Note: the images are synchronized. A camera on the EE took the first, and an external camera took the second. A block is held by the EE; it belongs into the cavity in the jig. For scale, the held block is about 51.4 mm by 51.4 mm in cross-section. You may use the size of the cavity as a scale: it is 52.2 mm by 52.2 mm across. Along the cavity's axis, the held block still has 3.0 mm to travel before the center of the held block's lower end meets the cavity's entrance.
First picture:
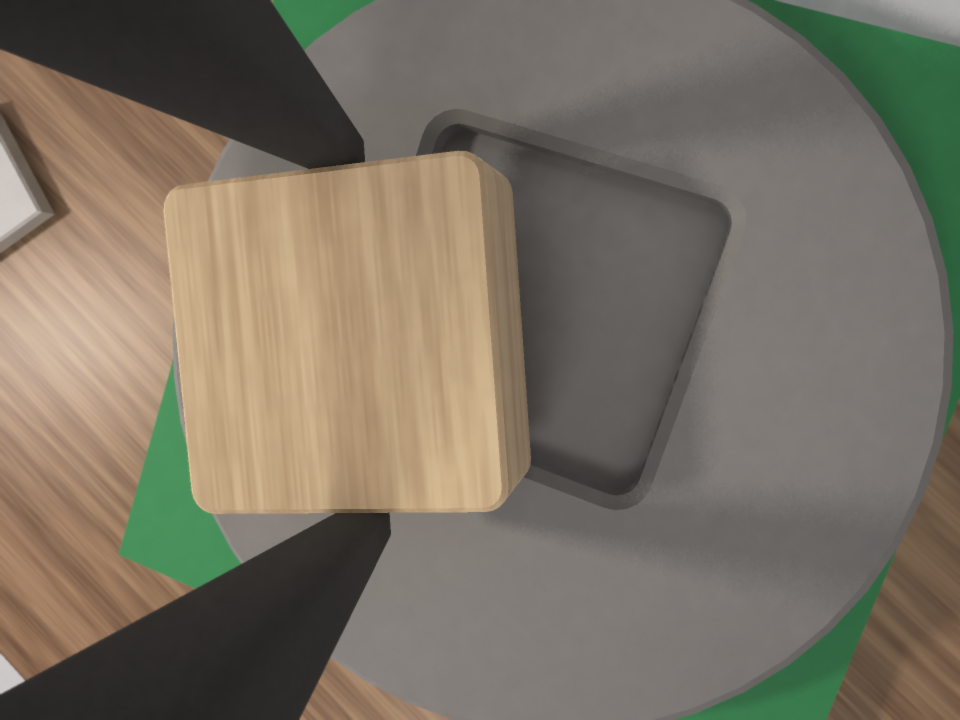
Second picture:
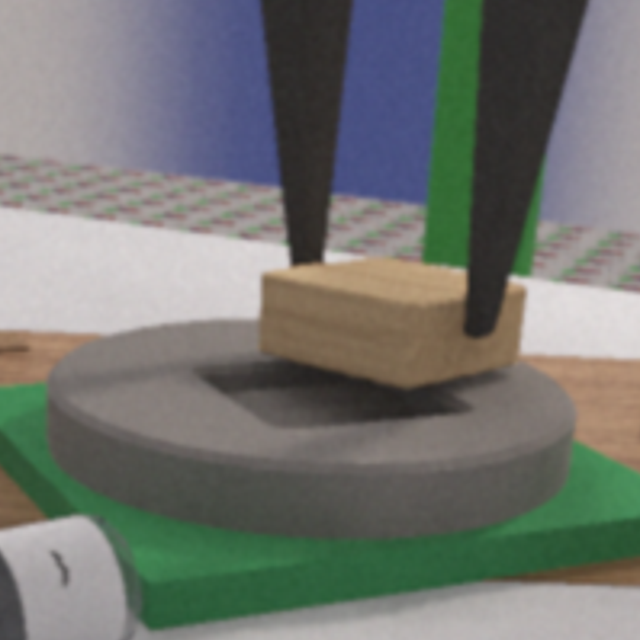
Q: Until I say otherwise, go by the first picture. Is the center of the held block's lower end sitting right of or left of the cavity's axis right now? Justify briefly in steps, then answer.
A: Leading end at (377, 336), cavity at (534, 308)
Gap along the axis ≈ 3.0 mm
Pushed straight in, it lands at (382, 335)
Its miss has a component of 152.0 px left
Scale that way ≈ 5.61 px/mm
Offset = 152.0 / 5.61 = 27.1 mm
Answer: left

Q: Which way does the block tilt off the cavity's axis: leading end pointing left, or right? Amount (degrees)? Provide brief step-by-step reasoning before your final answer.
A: Leading end at (377, 336)
20 mm back along its center line: (328, 343)
If it were straight, that would be at (332, 340)
The difference has a component of 4.1 px left
At about 6.35 px/mm, that's 4.1 / 6.35 = 0.6 mm
Its rear end leans asin(0.6 / 20) = 2° that way, so its leading end points right
Answer: right, 2 degrees

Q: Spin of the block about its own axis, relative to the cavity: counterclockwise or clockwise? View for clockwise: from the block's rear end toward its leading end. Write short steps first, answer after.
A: Across its leading end, its midline runs from (365, 191) to (388, 477)
Matched to the cavity, that would run from (418, 196) to (337, 467)
So it's rolled about 22° counterclockwise
Answer: counterclockwise

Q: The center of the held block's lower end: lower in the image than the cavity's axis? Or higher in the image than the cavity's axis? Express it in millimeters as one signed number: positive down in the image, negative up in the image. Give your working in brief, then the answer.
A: Leading end at (377, 336), cavity at (534, 308)
Gap along the axis ≈ 3.0 mm
Pushed straight in, it lands at (382, 335)
Its miss has a component of 27.7 px down in the image
Scale that way ≈ 5.77 px/mm
Offset = 27.7 / 5.77 = 4.8 mm
Answer: +4.8

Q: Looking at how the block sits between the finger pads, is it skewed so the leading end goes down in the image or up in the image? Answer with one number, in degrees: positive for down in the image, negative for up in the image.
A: -2

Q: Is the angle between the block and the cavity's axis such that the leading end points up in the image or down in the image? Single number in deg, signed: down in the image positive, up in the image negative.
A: -2

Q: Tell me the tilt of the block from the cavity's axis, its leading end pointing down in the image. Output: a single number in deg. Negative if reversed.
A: -2
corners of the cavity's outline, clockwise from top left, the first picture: (440, 114), (741, 204), (631, 505), (351, 400)
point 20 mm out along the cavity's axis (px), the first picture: (516, 307)
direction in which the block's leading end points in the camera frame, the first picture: [0.23, -0.09, 0.97]
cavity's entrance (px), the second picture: (329, 388)
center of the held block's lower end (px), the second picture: (389, 357)
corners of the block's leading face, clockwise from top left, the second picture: (256, 351), (374, 330), (519, 363), (406, 389)
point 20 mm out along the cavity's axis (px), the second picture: (335, 308)
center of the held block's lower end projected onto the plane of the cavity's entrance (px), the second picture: (388, 368)

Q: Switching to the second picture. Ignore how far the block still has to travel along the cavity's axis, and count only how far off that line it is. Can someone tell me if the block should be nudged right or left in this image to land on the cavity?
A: It should be nudged left.

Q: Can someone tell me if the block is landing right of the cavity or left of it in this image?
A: It's landing right of it.

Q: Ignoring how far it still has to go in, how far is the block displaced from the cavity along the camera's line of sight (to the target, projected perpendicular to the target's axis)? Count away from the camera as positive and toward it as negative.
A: +23.3 mm
